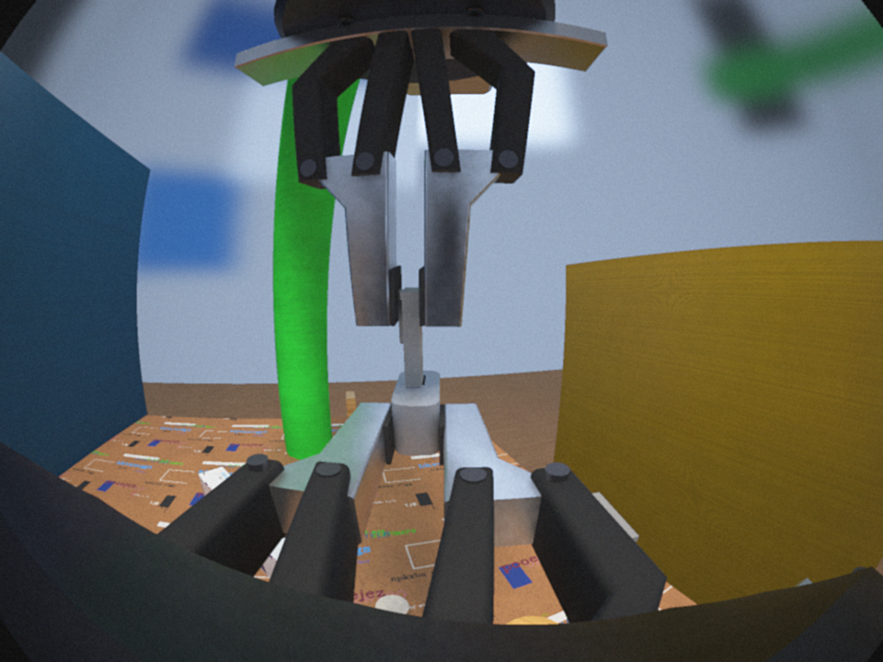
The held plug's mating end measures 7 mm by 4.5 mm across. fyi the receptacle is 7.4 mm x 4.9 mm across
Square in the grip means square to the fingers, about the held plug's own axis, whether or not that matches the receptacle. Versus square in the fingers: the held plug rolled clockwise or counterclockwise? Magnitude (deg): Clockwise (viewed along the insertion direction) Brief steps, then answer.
Across its leading end, its midline runs from (406, 382) to (422, 383)
Square in the fingers, that would run from (406, 382) to (422, 383)
So it's rolled about 0°
So: 0 deg

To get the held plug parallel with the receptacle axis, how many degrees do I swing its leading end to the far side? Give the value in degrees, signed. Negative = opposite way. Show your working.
If it were straight, the held plug would be seen about 65° from end-on
It's seen about 65° from end-on
Its tail end leans 65 - 65 = 0°
So: 0

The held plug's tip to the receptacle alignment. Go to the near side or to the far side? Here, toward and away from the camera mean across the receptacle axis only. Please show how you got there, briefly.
Leading end at (414, 383), receptacle at (417, 380)
Gap along the axis ≈ 0.2 mm
Pushed straight in, it lands at (414, 383)
Its miss has a component of 3.5 px to the near side
Scale that way ≈ 1.39 px/mm
Offset = 3.5 / 1.39 = 2.5 mm
So: Far side

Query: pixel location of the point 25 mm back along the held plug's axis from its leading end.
(412, 298)

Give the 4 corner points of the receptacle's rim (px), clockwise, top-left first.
(410, 375), (426, 375), (424, 385), (407, 385)

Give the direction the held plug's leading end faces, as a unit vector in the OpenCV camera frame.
[0.00, 0.96, 0.28]

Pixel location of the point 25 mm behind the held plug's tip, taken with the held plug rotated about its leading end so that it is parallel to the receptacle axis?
(412, 298)

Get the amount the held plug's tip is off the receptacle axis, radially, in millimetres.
2.6 mm
